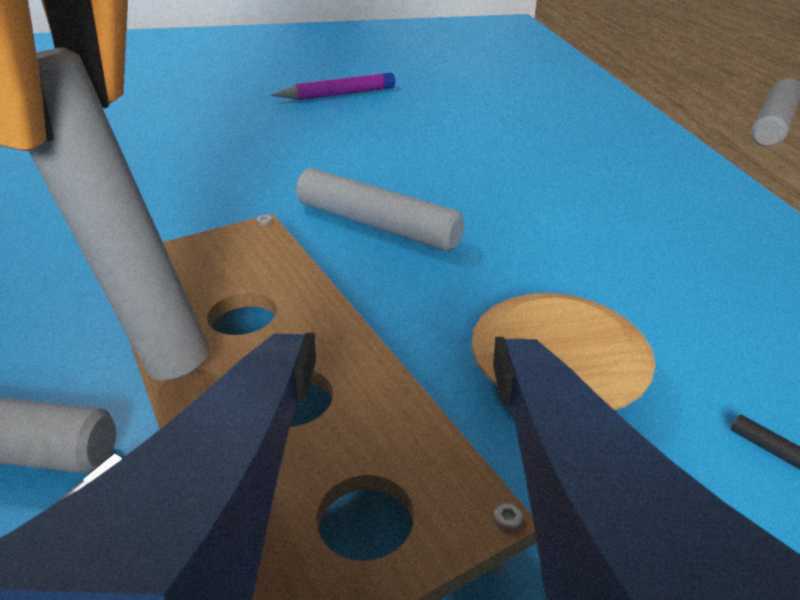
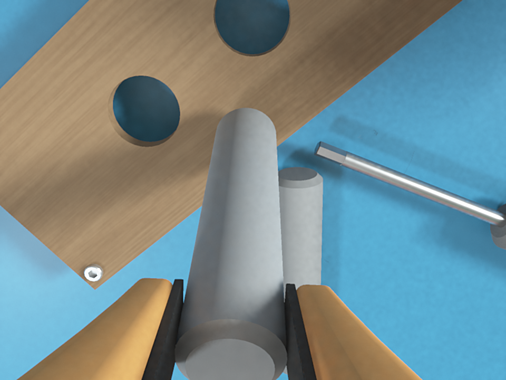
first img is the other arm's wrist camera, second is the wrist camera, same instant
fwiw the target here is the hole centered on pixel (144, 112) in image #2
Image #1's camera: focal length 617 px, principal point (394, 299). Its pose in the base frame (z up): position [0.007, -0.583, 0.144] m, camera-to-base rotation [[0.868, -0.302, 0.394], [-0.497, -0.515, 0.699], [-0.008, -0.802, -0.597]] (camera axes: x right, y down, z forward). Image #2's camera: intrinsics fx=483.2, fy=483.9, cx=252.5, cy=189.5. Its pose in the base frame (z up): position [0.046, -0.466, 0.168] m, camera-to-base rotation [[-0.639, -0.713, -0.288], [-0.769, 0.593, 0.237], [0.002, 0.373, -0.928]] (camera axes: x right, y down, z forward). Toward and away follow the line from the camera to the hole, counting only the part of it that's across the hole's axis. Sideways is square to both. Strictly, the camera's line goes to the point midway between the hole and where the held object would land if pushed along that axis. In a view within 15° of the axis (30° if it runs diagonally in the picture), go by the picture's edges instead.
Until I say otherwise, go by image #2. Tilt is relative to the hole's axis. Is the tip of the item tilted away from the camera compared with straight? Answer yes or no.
no
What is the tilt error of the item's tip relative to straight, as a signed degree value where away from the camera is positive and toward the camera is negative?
-10°
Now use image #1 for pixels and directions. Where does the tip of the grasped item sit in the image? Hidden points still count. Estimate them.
(180, 363)
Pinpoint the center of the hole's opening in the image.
(242, 313)
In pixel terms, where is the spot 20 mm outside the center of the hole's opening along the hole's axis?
(232, 262)
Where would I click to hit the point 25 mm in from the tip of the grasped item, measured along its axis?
(145, 290)
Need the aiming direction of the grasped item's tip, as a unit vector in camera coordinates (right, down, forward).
[0.18, 0.82, 0.54]
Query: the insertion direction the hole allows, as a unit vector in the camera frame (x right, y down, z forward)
[0.01, 0.80, 0.60]
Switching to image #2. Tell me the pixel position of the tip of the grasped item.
(246, 133)
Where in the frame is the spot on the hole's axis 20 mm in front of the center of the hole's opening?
(128, 128)
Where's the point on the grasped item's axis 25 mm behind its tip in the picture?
(243, 175)
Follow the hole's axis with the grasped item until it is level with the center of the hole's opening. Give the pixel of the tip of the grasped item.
(246, 128)
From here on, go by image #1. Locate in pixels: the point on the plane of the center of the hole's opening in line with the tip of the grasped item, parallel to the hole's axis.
(185, 378)
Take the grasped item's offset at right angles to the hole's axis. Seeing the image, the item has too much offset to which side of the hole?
The left
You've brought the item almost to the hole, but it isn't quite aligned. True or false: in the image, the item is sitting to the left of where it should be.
True
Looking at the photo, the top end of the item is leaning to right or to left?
left
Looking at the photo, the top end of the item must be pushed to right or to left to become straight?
right
